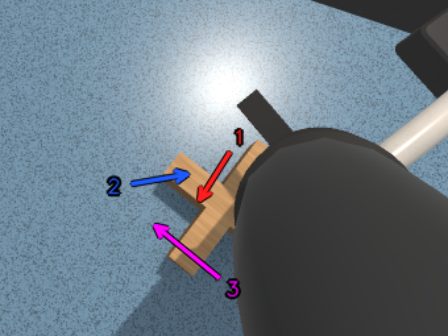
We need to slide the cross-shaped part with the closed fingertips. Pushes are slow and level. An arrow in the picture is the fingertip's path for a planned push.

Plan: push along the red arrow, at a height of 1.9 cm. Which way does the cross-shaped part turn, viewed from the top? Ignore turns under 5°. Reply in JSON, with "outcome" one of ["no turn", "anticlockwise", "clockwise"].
{"outcome": "anticlockwise"}

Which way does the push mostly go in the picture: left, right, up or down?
down
